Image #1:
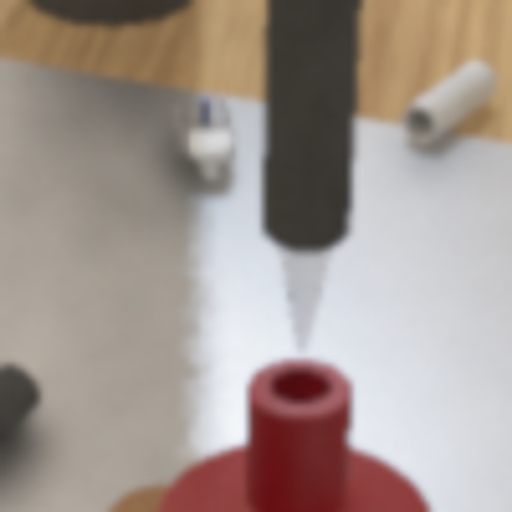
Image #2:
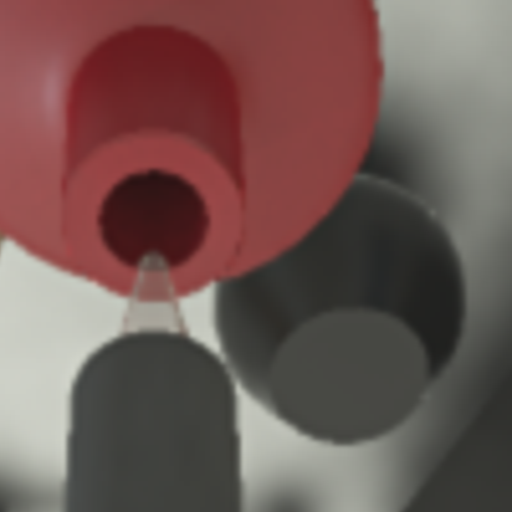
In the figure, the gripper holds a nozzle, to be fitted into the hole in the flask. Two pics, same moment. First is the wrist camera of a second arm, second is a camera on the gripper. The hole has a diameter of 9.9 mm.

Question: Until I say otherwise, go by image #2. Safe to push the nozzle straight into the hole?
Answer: Yes. It's lined up and straight, so guide it straight in.
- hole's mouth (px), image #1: [300, 386]
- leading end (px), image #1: [301, 349]
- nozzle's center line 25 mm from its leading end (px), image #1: [306, 205]
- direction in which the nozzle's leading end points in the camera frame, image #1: [-0.03, 0.82, 0.57]
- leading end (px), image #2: [153, 261]
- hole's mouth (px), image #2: [153, 222]
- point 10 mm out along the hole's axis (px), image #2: [153, 282]
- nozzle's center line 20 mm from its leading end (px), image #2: [153, 394]
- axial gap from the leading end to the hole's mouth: 6.7 mm
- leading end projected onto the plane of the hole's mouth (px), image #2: [153, 222]
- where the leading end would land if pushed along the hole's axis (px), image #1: [300, 386]
